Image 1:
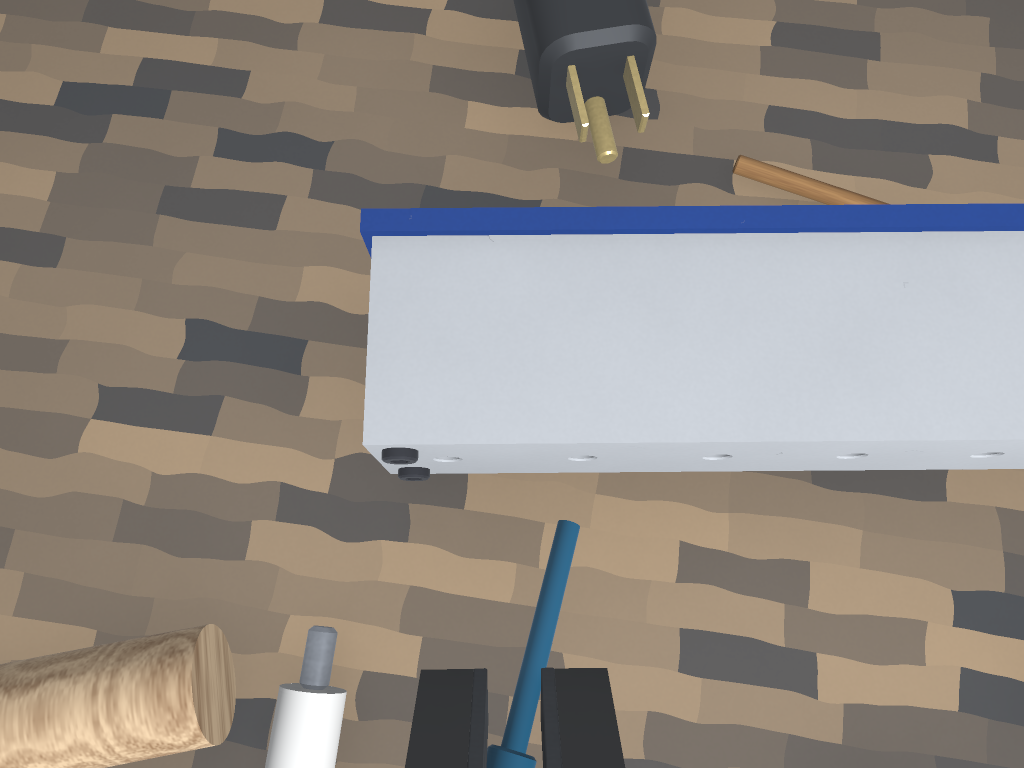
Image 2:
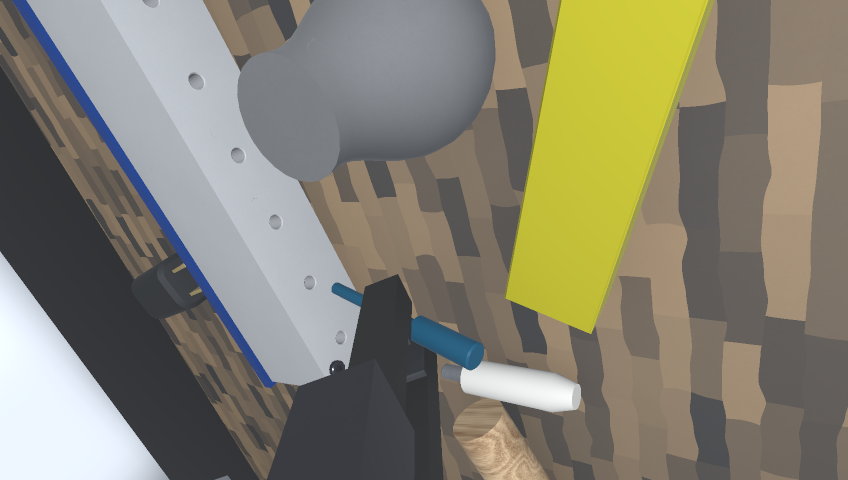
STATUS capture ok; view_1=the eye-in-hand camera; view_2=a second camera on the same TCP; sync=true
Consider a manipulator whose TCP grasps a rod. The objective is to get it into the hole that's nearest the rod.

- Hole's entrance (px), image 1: (582, 458)
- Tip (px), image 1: (569, 524)
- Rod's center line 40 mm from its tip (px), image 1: (510, 761)
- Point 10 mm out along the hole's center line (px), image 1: (584, 512)
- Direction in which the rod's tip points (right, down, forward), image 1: [0.27, -0.86, 0.44]
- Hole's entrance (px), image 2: (310, 282)
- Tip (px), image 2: (336, 288)
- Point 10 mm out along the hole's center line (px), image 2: (328, 281)
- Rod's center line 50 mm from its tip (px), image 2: (445, 342)
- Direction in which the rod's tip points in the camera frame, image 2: [-0.72, -0.26, 0.65]
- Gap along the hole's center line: 12.1 mm
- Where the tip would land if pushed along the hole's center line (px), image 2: (314, 289)
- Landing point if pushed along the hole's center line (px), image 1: (567, 458)
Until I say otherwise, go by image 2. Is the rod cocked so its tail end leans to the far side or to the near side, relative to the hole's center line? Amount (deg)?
Near side, 1°
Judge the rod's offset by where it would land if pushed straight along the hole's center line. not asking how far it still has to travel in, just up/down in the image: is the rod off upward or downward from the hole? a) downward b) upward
a
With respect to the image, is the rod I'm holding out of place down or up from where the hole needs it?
down
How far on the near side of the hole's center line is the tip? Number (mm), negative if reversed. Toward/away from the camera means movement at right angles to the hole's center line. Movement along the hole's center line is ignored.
-1.5
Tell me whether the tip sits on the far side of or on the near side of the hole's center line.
Far side
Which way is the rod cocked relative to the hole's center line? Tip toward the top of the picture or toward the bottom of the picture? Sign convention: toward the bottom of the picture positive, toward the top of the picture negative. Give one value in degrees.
-19
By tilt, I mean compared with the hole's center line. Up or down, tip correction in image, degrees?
Down 19°
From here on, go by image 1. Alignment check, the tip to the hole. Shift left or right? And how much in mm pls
Right, 2.8 mm
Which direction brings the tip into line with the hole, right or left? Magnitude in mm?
Right, 2.8 mm
